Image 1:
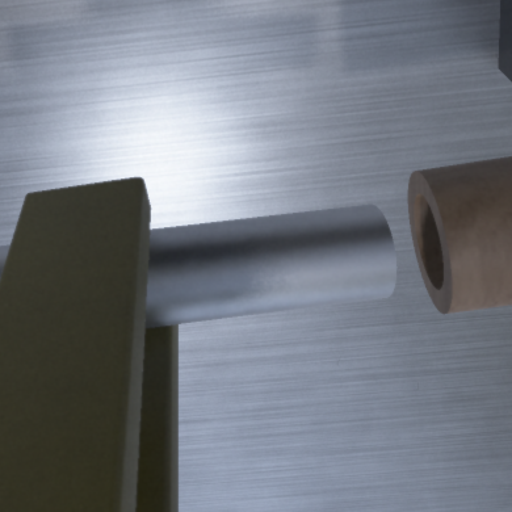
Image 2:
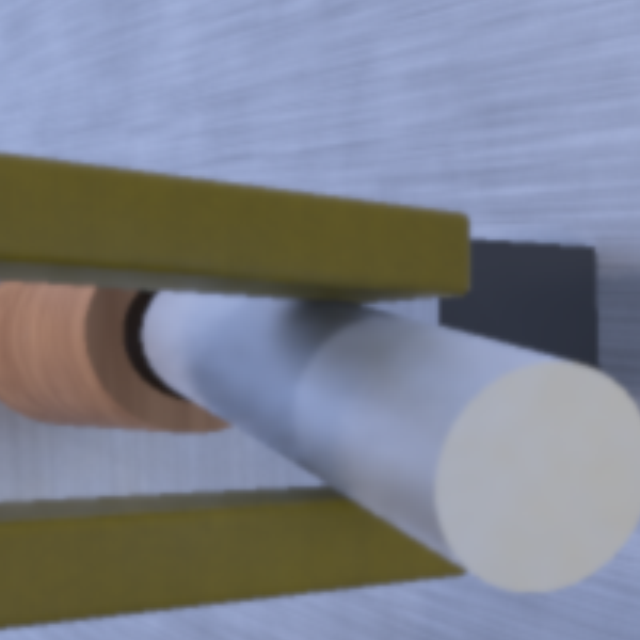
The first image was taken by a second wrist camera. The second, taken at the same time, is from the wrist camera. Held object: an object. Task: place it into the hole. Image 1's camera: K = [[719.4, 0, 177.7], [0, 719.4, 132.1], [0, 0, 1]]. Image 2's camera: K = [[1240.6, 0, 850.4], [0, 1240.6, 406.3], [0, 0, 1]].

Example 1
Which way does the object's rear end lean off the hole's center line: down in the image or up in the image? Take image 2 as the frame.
down
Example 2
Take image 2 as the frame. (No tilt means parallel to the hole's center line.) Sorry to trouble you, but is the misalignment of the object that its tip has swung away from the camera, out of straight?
Yes
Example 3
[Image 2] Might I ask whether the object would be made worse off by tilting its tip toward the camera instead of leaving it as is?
No
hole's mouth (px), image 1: (428,241)
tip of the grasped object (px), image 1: (377,250)
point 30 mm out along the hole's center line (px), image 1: (246,267)
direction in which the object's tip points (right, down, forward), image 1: [0.99, -0.10, 0.11]
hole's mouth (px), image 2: (195,335)
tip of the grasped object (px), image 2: (218,335)
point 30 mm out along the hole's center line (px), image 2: (311,327)
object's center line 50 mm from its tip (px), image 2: (376,403)
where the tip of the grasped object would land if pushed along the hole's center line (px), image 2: (189,337)
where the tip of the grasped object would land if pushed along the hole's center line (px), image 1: (429,243)
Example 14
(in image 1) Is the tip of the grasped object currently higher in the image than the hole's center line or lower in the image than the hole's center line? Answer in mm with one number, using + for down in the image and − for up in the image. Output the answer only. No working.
+0.3
